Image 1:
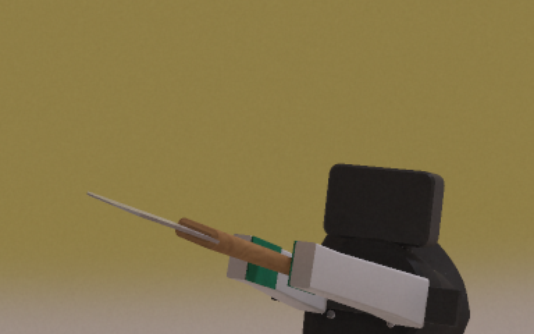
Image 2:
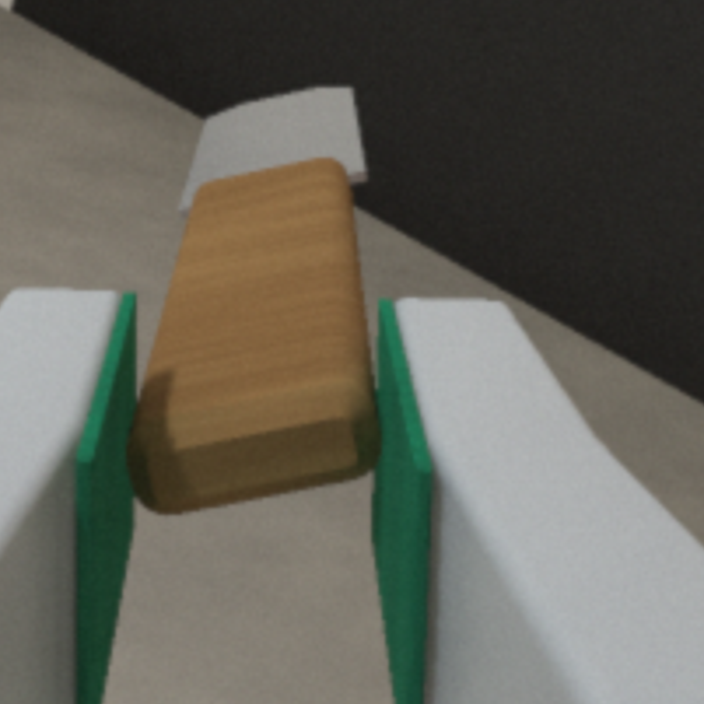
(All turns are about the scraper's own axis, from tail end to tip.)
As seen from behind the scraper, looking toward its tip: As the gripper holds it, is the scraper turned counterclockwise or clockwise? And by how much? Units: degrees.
Counterclockwise, 14°
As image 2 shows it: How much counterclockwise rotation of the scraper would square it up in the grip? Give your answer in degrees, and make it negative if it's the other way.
-14
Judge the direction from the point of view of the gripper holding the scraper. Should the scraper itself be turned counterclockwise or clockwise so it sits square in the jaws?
Clockwise
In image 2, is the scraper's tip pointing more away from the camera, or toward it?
Away
